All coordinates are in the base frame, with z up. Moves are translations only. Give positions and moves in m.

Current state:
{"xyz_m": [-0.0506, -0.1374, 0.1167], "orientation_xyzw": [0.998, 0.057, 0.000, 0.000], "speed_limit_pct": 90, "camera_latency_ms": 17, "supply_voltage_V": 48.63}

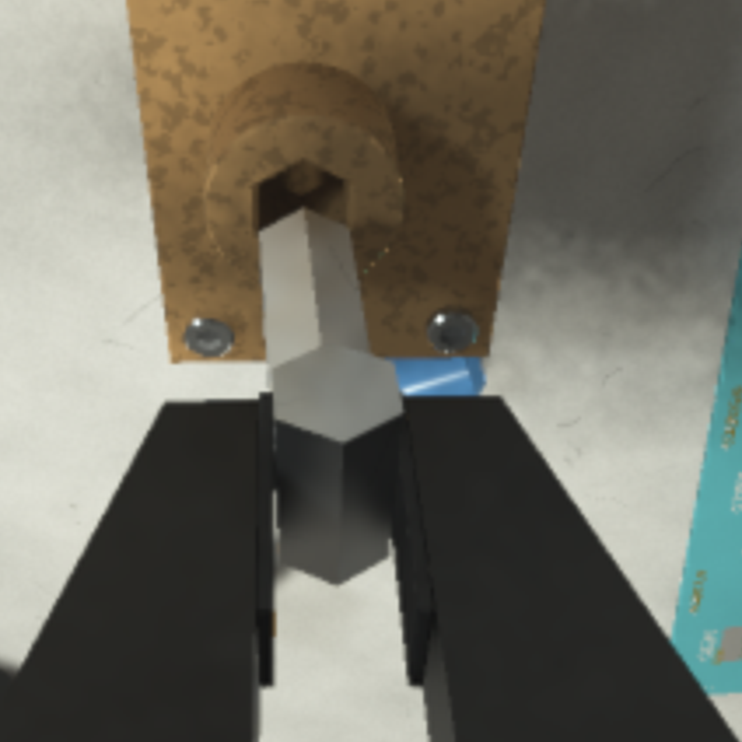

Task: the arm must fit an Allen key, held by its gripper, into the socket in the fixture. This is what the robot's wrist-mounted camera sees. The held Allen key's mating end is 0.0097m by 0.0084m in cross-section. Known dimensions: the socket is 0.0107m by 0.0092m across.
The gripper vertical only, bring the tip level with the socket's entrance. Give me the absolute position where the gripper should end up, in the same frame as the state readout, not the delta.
[-0.0506, -0.1374, 0.1103]
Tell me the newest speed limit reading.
90%
